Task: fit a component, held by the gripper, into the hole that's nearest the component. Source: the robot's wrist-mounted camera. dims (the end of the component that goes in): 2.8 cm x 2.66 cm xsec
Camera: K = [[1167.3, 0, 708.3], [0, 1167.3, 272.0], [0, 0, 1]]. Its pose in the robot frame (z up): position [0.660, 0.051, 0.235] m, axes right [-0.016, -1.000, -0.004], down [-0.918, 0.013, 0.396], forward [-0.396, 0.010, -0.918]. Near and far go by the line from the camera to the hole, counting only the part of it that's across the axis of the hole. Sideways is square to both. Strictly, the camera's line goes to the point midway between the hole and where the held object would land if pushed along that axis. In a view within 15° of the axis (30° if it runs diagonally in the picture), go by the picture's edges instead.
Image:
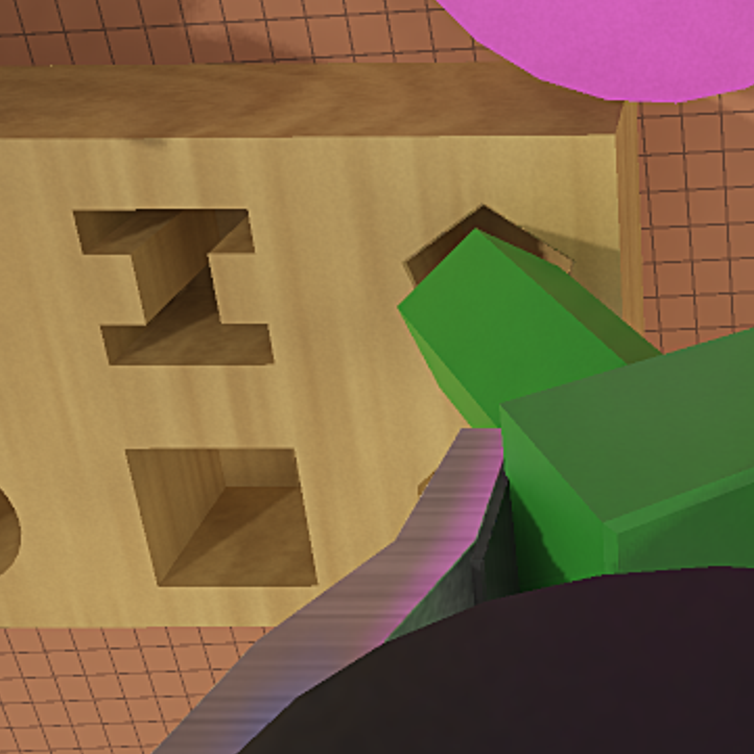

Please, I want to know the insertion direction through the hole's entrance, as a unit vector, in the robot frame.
[0.00, 0.00, -1.00]
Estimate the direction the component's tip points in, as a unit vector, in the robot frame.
[0.04, 0.53, -0.85]
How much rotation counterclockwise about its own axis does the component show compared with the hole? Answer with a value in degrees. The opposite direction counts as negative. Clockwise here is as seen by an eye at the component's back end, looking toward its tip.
0
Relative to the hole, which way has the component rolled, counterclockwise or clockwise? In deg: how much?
0 deg
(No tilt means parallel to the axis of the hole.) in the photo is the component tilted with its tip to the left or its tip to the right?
left
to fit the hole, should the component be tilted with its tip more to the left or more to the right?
right
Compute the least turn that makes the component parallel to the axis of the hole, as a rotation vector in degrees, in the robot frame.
[-32, 3, 0]
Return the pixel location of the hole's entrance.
x=490, y=287
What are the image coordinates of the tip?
x=481, y=309
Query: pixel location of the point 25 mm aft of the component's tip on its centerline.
x=545, y=375
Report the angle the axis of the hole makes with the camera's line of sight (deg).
26
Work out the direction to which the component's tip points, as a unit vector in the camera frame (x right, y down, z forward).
[-0.53, -0.37, 0.77]
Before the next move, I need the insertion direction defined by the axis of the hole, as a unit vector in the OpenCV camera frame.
[0.00, -0.40, 0.92]
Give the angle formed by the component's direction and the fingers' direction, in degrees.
33
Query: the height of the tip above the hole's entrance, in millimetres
8.6
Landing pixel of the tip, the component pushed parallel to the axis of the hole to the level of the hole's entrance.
x=490, y=288
